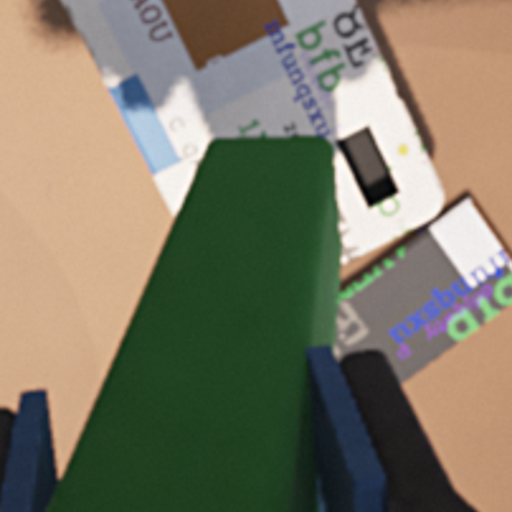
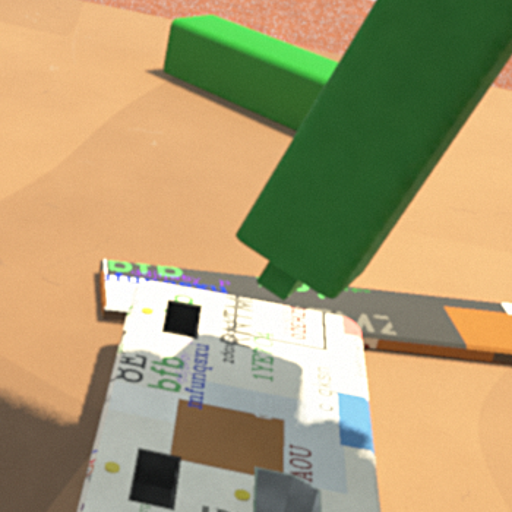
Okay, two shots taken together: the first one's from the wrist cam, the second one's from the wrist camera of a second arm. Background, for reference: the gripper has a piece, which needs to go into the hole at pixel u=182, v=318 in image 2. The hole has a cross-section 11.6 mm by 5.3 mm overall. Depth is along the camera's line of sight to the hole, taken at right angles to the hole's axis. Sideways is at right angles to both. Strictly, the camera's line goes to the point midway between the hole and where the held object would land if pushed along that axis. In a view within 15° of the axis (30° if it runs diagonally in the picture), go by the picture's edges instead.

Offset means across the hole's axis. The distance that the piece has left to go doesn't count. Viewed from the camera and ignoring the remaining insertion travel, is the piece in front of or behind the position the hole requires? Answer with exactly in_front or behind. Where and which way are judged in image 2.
in_front

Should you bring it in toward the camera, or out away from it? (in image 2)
Out away from it

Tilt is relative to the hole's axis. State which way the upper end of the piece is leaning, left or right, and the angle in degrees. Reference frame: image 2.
Right, 17 degrees

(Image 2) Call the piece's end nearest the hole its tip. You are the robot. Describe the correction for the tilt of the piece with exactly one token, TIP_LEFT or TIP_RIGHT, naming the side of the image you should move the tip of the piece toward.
TIP_RIGHT

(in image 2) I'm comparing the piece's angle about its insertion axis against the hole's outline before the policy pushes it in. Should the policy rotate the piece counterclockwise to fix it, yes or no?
Yes.

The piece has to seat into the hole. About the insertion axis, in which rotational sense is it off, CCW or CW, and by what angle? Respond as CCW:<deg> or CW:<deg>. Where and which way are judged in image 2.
CW:20

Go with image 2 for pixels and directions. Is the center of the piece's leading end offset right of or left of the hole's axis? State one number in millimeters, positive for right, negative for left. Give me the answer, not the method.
13.4

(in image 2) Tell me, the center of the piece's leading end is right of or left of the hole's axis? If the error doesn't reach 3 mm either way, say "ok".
right

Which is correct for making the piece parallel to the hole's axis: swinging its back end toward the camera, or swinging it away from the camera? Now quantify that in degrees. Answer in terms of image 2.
0°

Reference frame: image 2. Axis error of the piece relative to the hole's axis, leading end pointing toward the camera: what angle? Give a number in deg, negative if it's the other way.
0
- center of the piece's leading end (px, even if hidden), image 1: [278, 184]
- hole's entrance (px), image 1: [368, 167]
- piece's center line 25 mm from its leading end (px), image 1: [251, 293]
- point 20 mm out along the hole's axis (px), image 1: [408, 220]
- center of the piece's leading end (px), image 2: [282, 282]
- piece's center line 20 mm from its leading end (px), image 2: [355, 168]
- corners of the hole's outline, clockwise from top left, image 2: [169, 299], [200, 305], [196, 338], [162, 332]
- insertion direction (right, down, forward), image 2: [-0.08, 0.87, 0.49]
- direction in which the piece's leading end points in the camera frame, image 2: [-0.36, 0.77, 0.53]
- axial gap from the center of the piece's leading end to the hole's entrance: 14.2 mm
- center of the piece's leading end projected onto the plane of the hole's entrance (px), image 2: [261, 364]
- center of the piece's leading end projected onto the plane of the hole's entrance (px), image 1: [262, 149]
